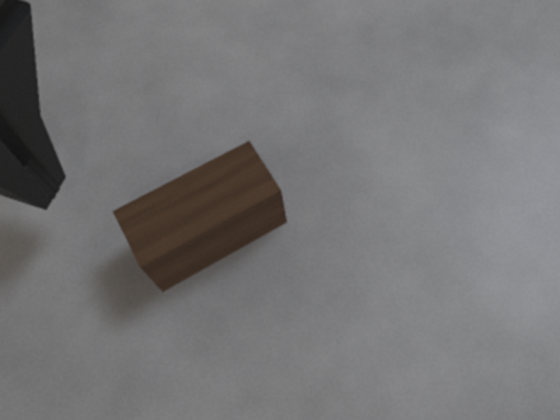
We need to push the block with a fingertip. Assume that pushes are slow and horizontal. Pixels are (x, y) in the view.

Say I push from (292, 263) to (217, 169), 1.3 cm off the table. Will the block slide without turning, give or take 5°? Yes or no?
No
